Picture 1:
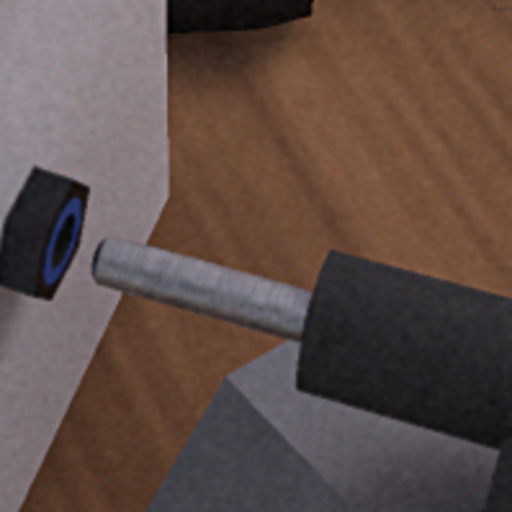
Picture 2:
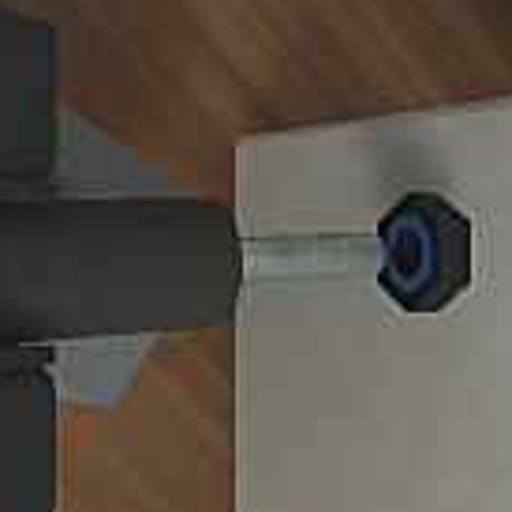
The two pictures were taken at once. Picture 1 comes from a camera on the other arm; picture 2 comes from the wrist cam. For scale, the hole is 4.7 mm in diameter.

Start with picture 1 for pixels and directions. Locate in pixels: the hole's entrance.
(62, 241)
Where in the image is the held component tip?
(97, 258)
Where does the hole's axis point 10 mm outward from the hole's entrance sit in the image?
(179, 281)
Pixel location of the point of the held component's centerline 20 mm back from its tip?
(341, 327)
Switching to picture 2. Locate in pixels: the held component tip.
(375, 254)
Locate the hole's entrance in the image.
(407, 252)
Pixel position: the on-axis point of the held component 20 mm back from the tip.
(187, 263)
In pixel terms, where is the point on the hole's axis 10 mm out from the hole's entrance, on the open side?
(317, 252)
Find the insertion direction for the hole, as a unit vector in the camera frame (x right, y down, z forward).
[0.81, 0.02, 0.59]
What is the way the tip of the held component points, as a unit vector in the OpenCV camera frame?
[0.78, -0.02, 0.62]
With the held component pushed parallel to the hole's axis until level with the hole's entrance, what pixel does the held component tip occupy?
(401, 254)
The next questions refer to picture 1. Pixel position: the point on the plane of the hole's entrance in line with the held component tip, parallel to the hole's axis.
(64, 246)
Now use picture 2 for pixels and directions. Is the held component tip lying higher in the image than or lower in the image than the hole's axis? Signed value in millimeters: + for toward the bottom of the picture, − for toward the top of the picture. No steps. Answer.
+0.2
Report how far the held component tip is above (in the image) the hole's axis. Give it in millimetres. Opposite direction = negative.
-0.2
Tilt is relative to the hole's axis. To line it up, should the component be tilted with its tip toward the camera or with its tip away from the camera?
Tilt it 2° with its tip toward the camera.
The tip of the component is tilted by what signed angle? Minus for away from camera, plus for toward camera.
-2°
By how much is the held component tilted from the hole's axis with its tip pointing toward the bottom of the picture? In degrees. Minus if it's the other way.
-2
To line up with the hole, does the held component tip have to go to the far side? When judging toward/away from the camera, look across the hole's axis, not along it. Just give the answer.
no
